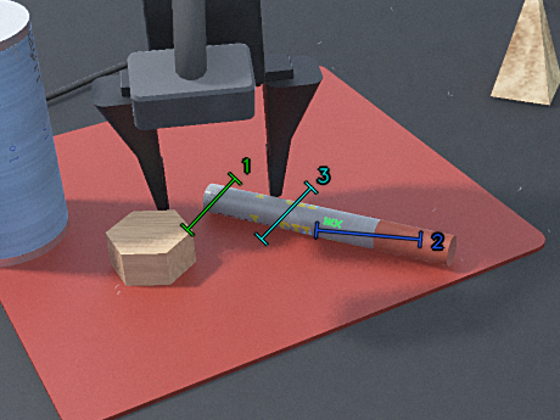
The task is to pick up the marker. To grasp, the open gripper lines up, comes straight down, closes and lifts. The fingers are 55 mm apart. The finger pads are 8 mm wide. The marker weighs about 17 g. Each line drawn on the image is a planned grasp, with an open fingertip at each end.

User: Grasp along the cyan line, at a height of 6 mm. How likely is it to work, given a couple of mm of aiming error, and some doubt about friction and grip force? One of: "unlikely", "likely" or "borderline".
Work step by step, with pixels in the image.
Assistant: Open fingertips: (261, 239) and (311, 187)
Way in: clear.
The fingers overlap it by 10 mm from their tips.
Width at the pads: 15 mm
Once gripped, the pads press on it head-on.
Weight: about 17 g
Center of mass: (326, 223), 25 mm horizontally from the middle of where it's gripped
The pads can hold that.
Answer: likely
